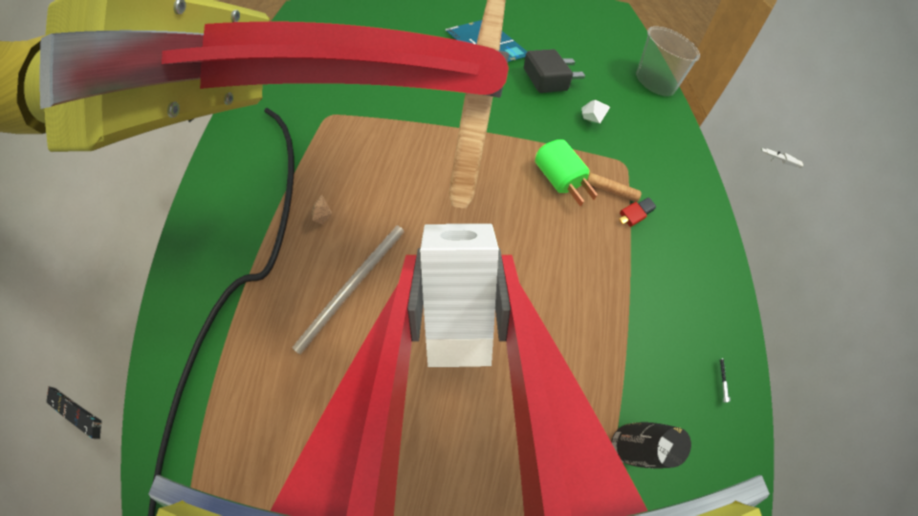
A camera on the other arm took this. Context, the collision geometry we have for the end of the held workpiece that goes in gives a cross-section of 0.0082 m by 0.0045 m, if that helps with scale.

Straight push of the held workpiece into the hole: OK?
No. Tilt the held workpiece's tail end 9° left, pivoting on its leading end. Then slide it straight in.
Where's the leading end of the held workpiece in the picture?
(459, 206)
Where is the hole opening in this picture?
(458, 235)
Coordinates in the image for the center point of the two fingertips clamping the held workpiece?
(503, 75)
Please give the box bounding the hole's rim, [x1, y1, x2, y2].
[440, 230, 477, 240]
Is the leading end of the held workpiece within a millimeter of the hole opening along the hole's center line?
no
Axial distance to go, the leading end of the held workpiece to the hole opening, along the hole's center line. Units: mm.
9.9 mm
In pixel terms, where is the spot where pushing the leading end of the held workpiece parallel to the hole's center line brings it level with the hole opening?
(459, 233)
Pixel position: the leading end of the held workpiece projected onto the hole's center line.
(458, 207)
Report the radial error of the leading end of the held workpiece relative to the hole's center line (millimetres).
1.1
